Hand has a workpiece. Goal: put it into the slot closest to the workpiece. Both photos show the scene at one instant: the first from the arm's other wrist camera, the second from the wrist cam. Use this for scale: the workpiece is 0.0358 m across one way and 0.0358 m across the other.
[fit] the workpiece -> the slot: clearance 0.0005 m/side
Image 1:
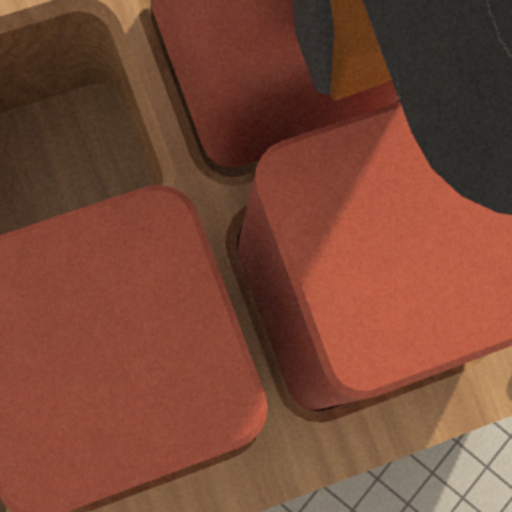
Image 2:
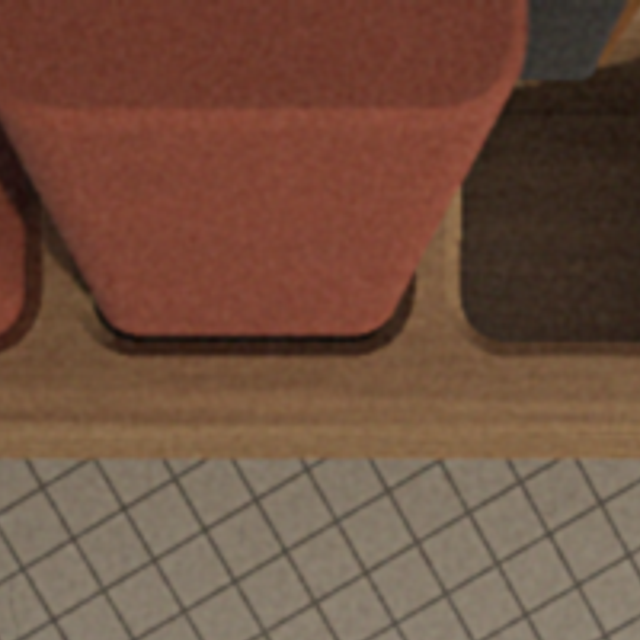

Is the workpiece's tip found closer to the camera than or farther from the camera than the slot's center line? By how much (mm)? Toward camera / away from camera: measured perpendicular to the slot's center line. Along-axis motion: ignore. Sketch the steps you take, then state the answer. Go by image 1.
Image 1: tip at (274, 49), slot at (274, 52)
Image 2: tip at (247, 178), slot at (243, 179)
Let g be the gap along the axis, d the offset away from image 1's camera, and s the offset to the right in image 1
s ≈ -0.2 mm
In image 1 it looks 0.4 mm out along the axis: 0.37 g + 0.93 d = 0.4
In image 2 it looks 0.0 mm out along the axis: 0.25 g - 0.52 d - 0.82 s = 0.0
Solving: g = 0.1 mm, d = 0.4 mm
Final answer: Farther, 0.4 mm
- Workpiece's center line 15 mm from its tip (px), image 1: (281, 14)
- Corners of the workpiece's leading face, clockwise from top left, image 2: (101, 26), (393, 26), (389, 327), (104, 327)
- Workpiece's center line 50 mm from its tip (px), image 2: (247, 22)
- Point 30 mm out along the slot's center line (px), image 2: (243, 98)
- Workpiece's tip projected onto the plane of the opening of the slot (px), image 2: (247, 179)
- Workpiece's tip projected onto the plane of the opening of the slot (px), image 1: (273, 50)
